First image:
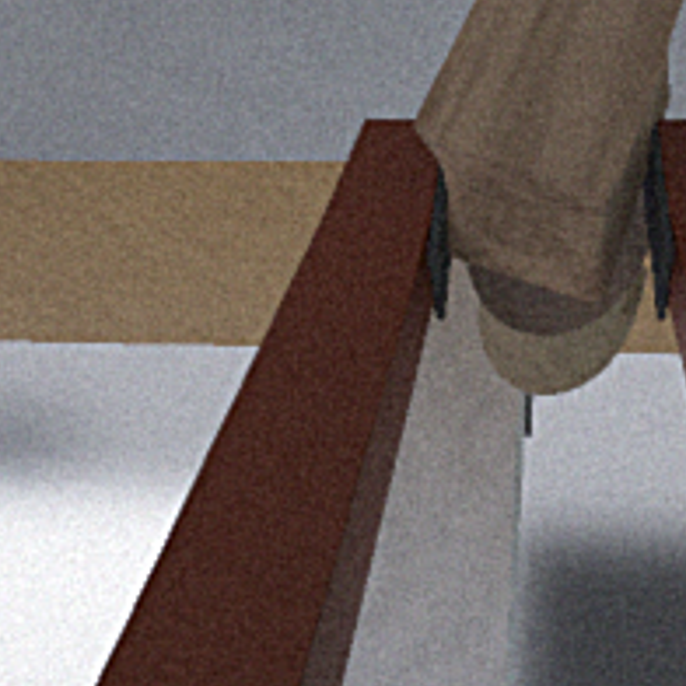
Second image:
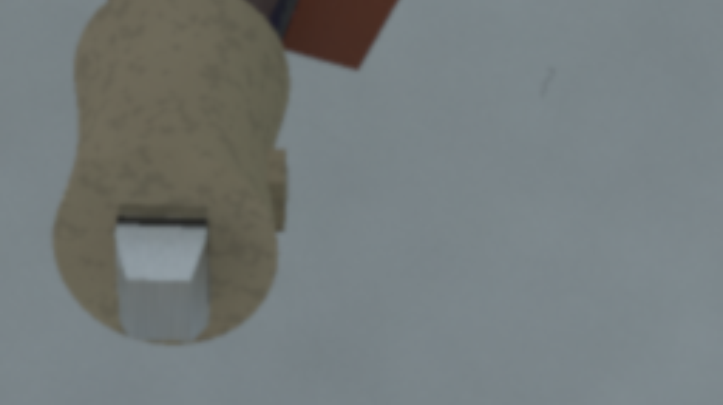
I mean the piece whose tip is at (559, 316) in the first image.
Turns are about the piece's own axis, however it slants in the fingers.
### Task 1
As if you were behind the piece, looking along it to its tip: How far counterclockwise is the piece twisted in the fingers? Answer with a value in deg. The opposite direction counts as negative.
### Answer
-19.2
